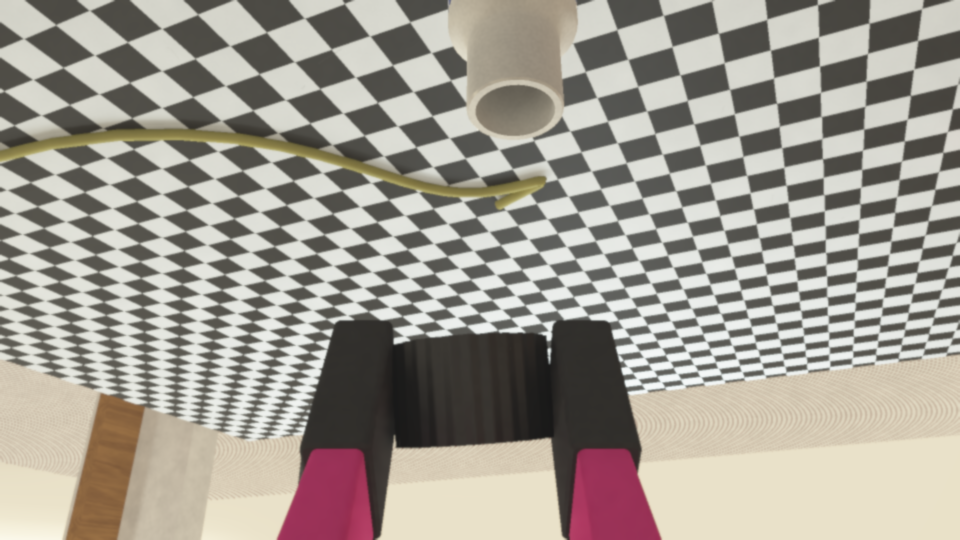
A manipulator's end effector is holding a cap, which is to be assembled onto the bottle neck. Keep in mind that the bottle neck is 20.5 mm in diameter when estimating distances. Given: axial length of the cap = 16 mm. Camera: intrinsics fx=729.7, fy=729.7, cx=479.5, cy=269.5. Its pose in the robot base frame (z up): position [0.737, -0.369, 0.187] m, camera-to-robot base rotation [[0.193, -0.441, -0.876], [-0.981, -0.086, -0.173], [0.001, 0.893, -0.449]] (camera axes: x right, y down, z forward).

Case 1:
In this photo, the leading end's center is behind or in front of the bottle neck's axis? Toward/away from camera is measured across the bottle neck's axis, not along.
in front
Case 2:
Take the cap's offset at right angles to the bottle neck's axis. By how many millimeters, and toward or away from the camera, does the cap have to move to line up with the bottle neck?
10 mm away from the camera.
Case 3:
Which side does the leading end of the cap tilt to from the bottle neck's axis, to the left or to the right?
left
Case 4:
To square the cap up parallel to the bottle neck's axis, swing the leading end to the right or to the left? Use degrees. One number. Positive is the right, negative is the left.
3
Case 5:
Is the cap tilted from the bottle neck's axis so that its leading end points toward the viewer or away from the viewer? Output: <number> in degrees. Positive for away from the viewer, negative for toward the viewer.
-15
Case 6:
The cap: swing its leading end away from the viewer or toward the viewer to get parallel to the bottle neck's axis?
away
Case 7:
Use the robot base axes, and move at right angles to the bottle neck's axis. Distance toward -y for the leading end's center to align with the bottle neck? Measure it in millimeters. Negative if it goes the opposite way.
11
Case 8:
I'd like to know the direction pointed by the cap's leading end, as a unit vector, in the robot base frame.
[0.25, 0.12, -0.96]
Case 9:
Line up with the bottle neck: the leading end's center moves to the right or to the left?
right
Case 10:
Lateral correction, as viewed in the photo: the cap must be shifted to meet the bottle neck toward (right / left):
Right
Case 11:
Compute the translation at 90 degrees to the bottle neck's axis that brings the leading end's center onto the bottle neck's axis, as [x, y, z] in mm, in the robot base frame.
[-7.6, -10.9, 0.0]
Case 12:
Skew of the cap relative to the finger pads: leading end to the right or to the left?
left
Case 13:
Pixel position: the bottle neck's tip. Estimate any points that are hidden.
(515, 111)
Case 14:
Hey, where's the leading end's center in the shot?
(469, 342)
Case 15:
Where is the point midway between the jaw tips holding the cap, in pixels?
(472, 365)
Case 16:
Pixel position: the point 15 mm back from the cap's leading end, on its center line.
(475, 435)
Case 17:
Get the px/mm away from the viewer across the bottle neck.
3.1
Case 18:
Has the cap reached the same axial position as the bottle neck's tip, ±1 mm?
no
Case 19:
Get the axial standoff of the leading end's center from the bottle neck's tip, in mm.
55 mm
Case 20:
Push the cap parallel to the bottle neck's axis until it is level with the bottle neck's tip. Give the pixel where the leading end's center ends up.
(470, 80)
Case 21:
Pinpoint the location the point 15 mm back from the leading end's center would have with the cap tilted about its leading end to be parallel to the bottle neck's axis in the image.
(468, 432)
